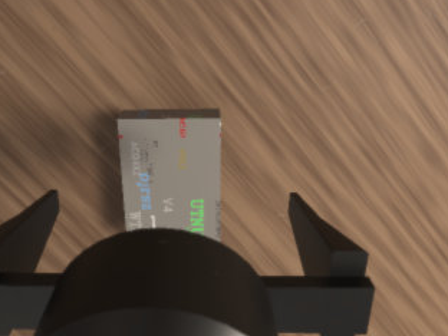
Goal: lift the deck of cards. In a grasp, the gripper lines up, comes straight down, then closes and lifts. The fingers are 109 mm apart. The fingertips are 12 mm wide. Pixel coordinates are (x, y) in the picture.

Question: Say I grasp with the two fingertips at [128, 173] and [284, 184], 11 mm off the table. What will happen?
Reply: A finger hits the deck of cards on the way in.
